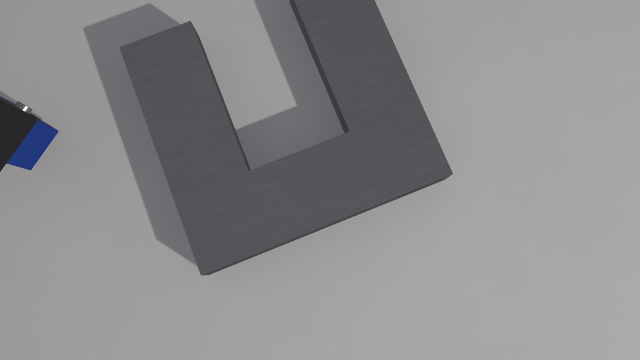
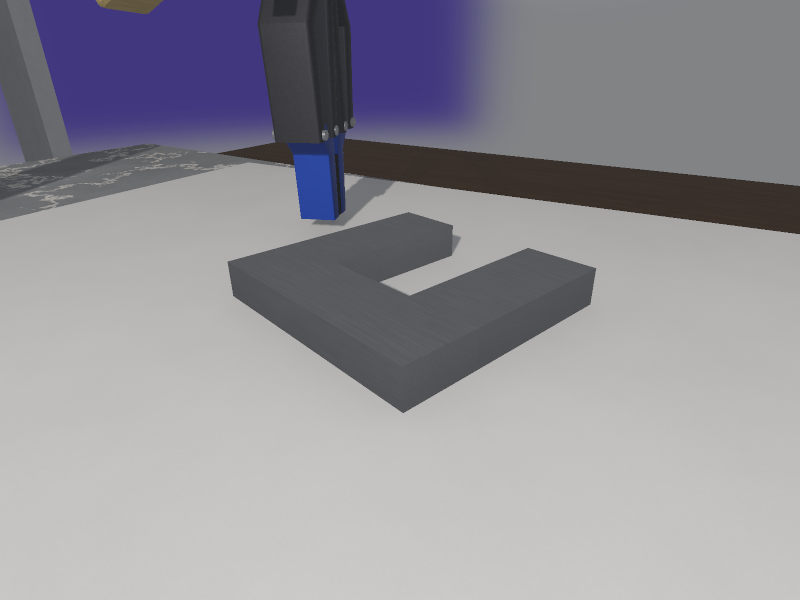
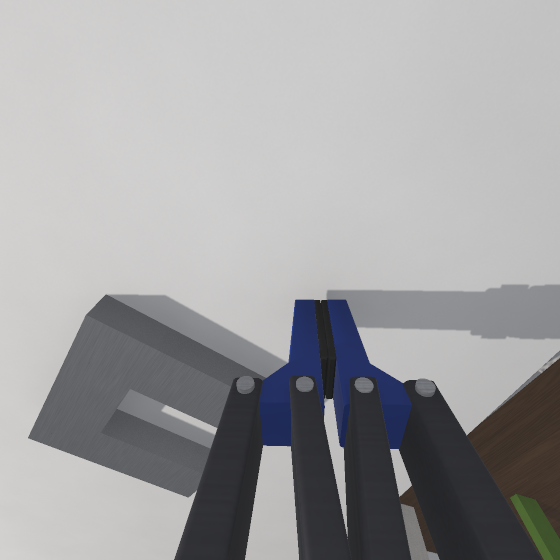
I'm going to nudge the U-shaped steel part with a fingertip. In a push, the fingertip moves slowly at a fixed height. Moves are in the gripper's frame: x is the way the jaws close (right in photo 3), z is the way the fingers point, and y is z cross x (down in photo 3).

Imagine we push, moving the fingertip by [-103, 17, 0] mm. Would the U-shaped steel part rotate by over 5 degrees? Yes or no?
Yes

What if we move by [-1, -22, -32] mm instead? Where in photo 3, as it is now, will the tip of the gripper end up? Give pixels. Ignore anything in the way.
[327, 327]

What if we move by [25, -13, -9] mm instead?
[395, 305]
